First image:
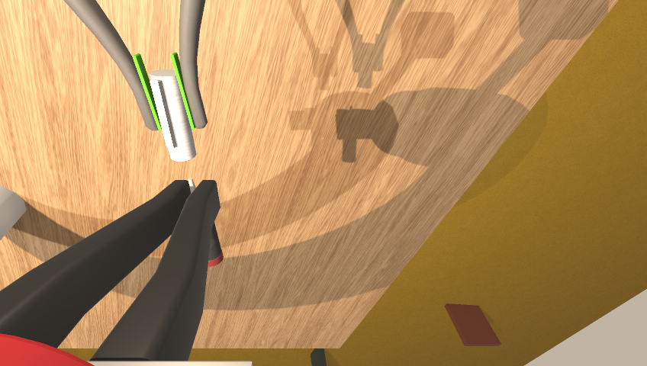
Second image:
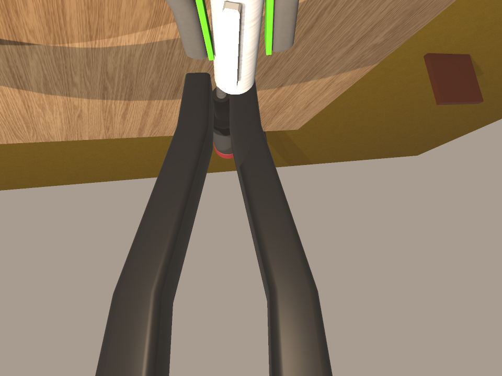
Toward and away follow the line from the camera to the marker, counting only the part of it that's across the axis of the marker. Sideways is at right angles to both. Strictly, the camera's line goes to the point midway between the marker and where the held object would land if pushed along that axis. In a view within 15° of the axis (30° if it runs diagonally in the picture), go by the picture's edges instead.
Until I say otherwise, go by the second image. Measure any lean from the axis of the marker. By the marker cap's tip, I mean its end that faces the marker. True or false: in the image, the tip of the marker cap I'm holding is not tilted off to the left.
False
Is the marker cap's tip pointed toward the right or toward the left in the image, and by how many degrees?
Toward the left, 3°
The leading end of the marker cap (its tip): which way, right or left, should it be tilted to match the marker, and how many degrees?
Right, 3°
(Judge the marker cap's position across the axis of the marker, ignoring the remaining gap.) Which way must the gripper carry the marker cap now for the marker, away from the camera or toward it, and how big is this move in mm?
Away from the camera, 11.7 mm.
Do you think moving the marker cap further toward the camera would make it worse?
Yes
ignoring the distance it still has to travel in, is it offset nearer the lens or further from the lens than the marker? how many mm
nearer the lens, 11.7 mm
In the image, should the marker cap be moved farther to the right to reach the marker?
No
